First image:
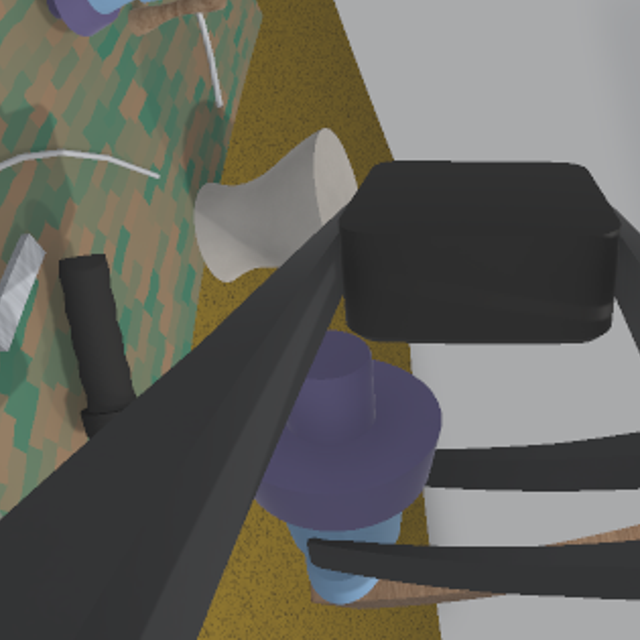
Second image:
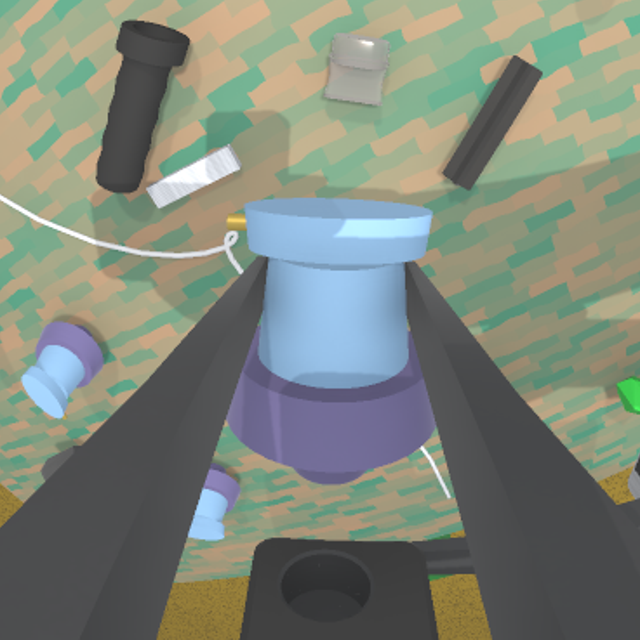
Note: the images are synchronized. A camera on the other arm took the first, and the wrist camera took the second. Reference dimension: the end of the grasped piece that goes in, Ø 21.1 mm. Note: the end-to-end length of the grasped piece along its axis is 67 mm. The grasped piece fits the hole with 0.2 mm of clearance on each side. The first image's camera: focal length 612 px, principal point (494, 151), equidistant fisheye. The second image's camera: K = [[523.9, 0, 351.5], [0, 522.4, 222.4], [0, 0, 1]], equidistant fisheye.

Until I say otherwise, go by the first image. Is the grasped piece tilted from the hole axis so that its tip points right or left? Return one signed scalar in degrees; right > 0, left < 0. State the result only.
+2
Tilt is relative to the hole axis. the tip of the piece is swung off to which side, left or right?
right
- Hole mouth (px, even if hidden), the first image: (449, 282)
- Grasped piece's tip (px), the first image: (323, 353)
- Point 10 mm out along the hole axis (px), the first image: (449, 325)
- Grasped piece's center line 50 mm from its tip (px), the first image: (342, 508)
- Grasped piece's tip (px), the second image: (330, 460)
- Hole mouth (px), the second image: (326, 583)
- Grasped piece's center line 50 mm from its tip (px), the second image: (335, 281)
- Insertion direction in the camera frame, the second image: [-0.05, 0.97, 0.25]
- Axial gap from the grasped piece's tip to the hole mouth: 18.1 mm
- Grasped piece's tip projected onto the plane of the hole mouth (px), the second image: (328, 507)
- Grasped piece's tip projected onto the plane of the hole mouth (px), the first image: (315, 278)
